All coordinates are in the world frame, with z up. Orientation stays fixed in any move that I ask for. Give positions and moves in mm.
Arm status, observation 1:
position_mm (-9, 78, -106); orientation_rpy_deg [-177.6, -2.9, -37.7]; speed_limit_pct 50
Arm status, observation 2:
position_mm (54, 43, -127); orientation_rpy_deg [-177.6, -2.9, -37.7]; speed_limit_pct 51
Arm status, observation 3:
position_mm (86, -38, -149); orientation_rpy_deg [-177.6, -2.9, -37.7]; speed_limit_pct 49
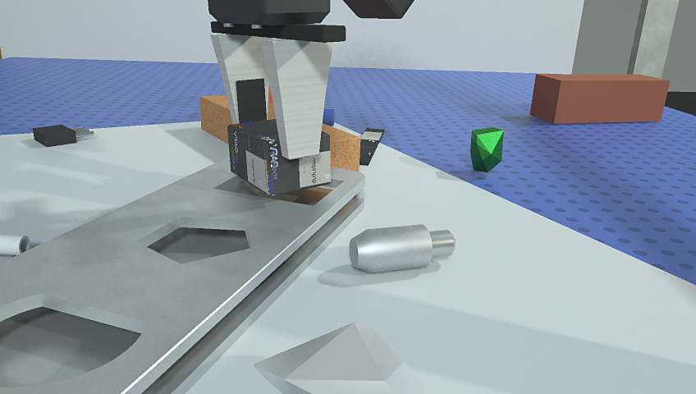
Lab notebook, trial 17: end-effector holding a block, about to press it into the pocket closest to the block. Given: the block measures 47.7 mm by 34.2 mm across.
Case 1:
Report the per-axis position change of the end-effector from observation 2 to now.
(32, -81, -22)
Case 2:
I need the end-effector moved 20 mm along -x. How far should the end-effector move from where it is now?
(-20, 0, 0)
